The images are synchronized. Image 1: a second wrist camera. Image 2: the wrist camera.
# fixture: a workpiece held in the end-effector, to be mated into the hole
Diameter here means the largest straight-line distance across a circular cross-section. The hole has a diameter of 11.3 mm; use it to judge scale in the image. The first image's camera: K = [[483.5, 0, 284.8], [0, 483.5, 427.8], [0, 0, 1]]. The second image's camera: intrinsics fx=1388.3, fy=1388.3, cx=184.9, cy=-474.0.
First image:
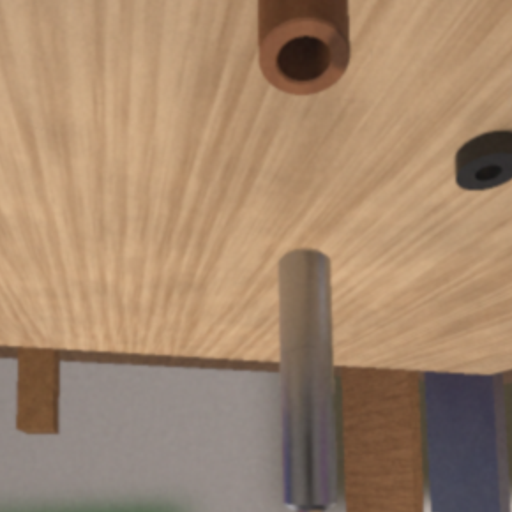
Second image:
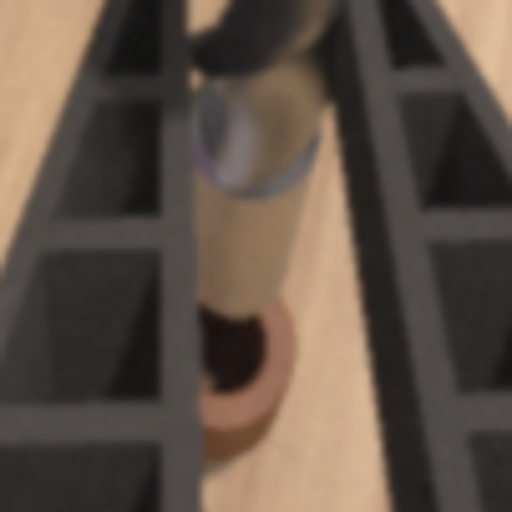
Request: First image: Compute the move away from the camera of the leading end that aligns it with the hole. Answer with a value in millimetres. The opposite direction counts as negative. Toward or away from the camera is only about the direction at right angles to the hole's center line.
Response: -1.9
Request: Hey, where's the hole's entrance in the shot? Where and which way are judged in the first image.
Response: (304, 61)
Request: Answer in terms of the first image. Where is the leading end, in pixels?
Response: (304, 257)
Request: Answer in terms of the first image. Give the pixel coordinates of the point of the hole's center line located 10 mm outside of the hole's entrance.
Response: (305, 107)
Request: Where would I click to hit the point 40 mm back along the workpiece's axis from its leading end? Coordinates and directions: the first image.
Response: (308, 453)
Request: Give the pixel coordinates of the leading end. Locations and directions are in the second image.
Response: (237, 261)
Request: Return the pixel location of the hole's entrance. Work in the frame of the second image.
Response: (222, 343)
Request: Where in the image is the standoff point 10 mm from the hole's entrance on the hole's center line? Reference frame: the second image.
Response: (224, 331)
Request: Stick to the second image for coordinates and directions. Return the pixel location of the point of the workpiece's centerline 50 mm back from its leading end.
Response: (252, 124)
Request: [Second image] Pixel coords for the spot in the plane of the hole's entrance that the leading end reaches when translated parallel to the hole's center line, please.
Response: (229, 326)
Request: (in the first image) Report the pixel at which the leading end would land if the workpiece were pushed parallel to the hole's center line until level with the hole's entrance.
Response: (299, 69)
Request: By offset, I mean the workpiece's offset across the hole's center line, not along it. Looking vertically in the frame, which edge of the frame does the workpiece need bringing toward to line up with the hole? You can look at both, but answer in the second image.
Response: The bottom edge
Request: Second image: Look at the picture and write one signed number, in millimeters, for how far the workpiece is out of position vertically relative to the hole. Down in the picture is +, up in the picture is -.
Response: -2.0 mm
